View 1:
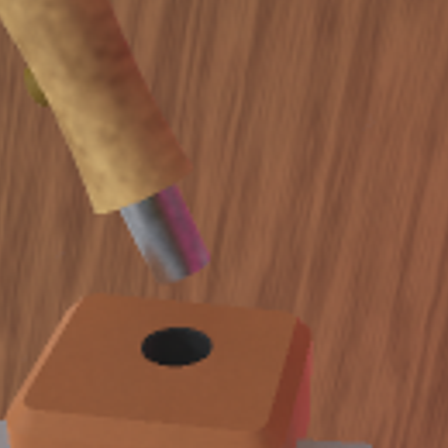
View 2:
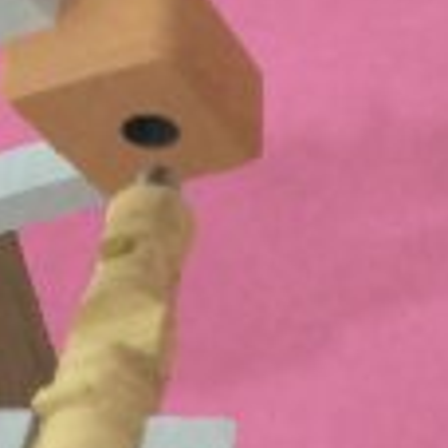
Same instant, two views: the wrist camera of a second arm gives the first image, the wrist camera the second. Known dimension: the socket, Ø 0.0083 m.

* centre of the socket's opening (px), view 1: (176, 346)
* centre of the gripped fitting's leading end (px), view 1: (184, 271)
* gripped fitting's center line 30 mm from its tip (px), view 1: (71, 39)
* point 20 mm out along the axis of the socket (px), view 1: (170, 203)
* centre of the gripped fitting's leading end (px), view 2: (161, 186)
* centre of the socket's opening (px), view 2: (150, 131)
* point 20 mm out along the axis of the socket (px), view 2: (142, 245)
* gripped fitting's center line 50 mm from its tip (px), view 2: (109, 390)
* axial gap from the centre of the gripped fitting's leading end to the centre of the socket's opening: 10 mm
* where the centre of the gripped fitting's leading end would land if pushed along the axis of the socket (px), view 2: (164, 131)
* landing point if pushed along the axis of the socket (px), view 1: (186, 338)
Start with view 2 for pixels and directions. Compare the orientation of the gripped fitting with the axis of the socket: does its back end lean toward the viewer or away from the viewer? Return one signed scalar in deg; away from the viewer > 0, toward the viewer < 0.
-27.5
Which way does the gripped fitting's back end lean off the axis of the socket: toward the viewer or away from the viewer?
toward
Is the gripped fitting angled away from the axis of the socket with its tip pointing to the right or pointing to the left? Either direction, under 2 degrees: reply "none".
right
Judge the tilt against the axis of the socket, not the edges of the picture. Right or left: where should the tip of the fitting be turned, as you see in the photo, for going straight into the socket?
left
